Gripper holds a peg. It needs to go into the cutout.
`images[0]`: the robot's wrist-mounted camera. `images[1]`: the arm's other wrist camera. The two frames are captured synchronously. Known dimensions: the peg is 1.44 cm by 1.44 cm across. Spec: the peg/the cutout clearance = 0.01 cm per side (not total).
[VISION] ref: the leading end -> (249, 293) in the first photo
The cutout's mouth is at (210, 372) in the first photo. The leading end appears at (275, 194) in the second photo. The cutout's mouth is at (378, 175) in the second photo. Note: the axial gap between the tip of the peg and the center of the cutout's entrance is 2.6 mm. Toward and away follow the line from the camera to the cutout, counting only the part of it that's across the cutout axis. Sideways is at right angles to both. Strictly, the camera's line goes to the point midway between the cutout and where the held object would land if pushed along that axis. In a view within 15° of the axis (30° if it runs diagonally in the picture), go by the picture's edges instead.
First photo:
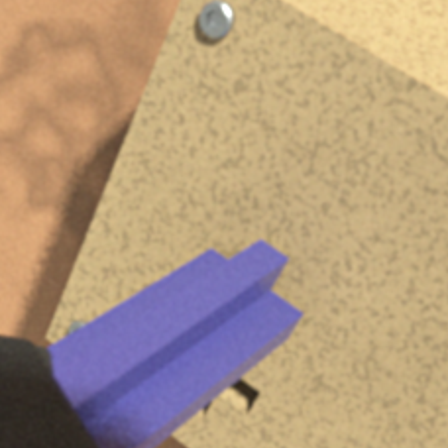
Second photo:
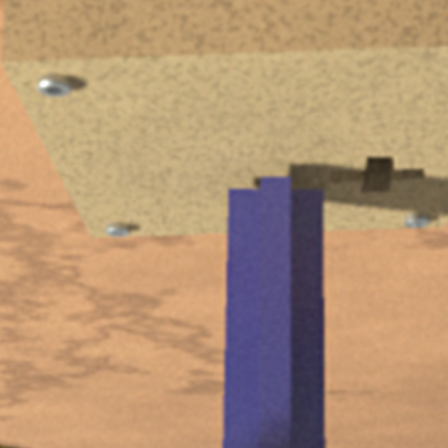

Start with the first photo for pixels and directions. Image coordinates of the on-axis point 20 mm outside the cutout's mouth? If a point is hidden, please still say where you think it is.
(132, 436)
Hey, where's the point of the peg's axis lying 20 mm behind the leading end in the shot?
(169, 349)
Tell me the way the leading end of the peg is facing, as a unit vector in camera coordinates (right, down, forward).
[0.60, -0.37, 0.71]
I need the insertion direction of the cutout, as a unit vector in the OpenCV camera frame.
[0.61, -0.40, 0.69]
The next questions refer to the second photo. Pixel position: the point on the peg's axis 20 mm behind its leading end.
(274, 321)
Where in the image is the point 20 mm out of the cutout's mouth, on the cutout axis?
(386, 301)
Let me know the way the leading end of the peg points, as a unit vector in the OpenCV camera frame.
[0.02, -0.95, 0.32]
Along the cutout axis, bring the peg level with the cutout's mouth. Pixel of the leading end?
(275, 178)
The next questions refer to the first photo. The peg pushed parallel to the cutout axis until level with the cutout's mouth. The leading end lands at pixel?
(258, 286)
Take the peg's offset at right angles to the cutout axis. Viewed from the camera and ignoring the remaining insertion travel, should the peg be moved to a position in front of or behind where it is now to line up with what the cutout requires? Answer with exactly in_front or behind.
behind
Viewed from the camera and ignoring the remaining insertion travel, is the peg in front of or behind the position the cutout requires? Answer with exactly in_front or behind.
in_front
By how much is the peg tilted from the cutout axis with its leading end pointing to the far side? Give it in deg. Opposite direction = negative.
2
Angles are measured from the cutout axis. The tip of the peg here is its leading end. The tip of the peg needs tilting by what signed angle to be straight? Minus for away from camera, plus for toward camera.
+2°
